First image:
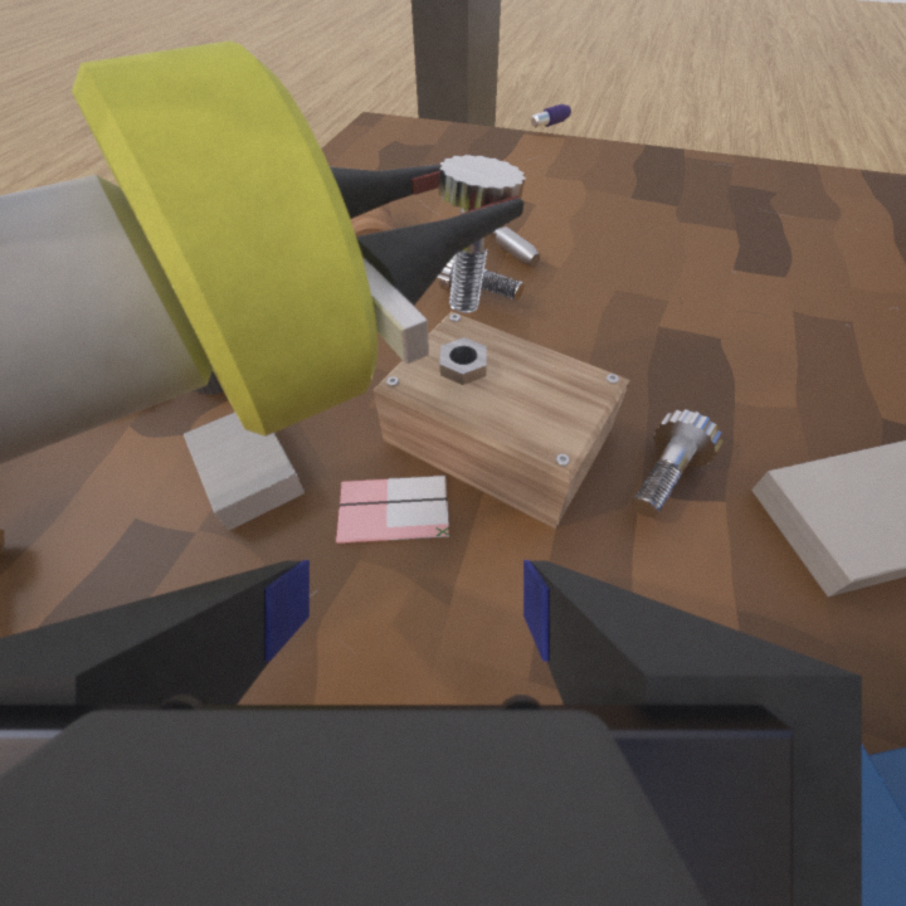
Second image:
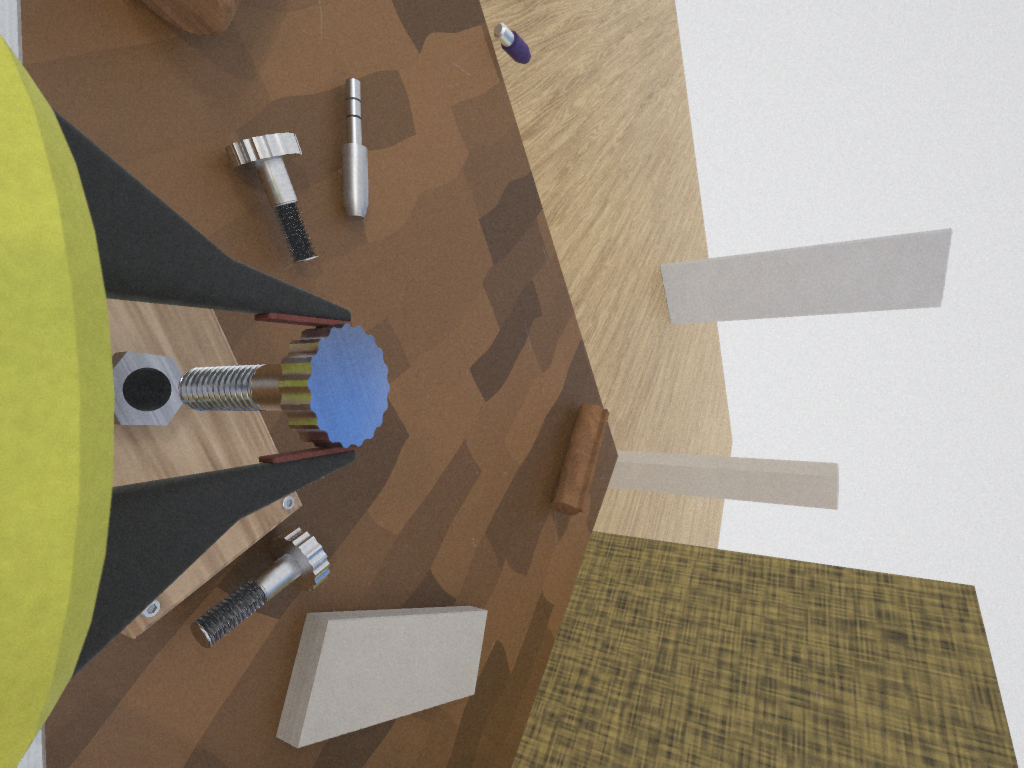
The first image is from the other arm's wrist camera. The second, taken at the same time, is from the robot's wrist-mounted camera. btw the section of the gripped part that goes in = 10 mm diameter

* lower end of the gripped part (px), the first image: (463, 305)
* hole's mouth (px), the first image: (463, 355)
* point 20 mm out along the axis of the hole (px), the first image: (463, 311)
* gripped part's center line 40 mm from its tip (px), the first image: (481, 180)
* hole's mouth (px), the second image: (147, 389)
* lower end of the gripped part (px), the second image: (198, 389)
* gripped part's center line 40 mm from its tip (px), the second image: (343, 385)
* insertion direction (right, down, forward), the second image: [-0.86, 0.01, 0.51]
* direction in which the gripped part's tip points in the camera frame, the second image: [-0.93, 0.02, 0.37]
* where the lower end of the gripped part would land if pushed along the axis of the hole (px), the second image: (147, 389)
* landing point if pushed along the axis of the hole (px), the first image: (463, 355)

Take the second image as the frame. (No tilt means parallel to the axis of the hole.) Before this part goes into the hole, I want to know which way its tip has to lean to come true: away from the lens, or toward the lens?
Away from the lens

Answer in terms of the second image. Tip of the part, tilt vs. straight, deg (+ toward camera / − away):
9°

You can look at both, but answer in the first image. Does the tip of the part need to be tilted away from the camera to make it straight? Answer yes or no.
yes
